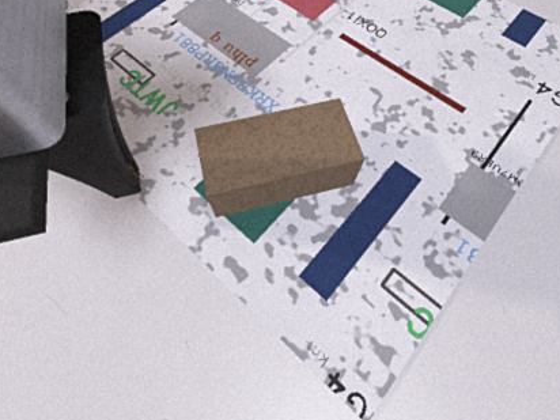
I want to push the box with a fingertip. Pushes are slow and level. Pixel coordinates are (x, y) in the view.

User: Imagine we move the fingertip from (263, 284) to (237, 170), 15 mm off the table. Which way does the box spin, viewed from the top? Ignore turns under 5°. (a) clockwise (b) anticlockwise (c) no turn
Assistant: a
